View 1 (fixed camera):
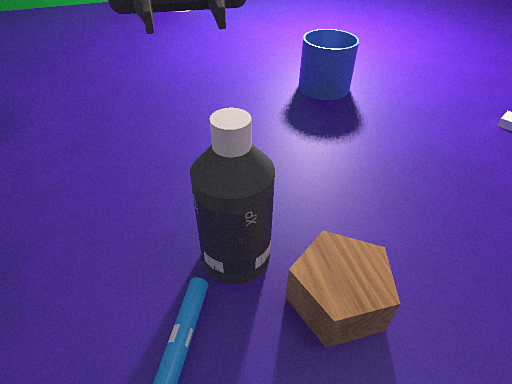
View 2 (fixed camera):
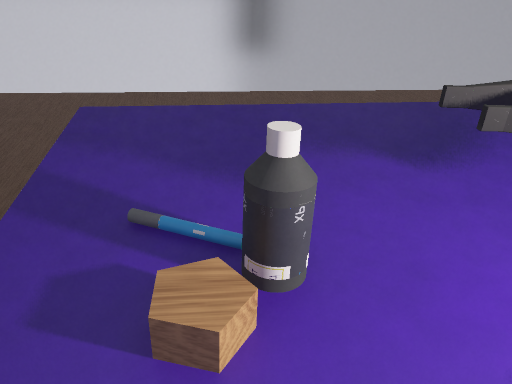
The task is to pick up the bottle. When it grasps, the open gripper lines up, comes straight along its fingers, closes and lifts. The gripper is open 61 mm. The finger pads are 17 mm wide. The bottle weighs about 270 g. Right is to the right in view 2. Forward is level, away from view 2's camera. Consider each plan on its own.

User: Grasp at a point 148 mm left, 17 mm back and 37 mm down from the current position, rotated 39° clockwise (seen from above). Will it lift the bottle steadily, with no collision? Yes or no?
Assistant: Yes

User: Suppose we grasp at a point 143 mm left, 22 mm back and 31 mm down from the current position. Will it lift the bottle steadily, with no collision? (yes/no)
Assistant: no

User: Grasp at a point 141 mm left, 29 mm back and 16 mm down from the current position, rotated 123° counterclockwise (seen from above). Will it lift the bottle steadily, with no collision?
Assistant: Yes.

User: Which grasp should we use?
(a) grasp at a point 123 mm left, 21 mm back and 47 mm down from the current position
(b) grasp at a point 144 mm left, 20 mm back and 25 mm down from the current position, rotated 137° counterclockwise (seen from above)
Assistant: (b)
